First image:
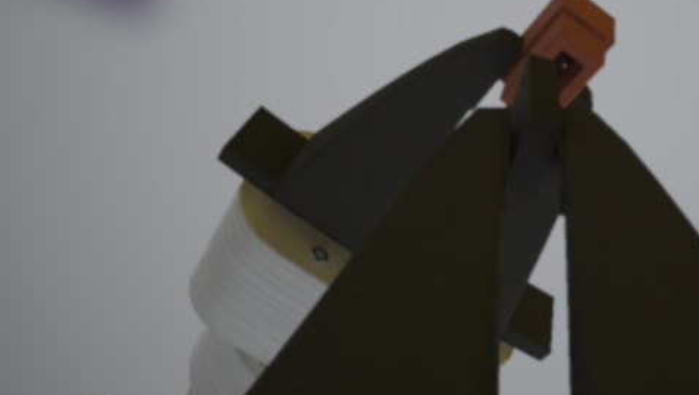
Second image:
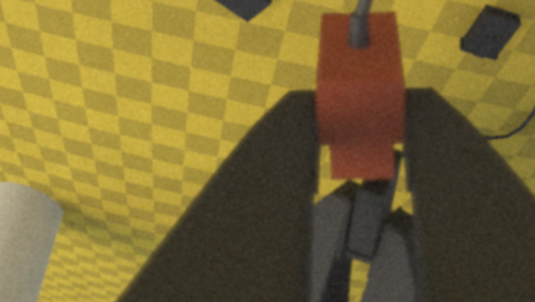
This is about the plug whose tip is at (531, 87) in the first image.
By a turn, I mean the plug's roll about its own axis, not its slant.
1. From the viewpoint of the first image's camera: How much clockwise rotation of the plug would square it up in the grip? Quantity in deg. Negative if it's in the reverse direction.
-17

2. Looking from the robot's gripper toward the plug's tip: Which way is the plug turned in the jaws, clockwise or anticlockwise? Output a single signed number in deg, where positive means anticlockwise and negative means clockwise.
-17

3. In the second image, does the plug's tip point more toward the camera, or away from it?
Toward
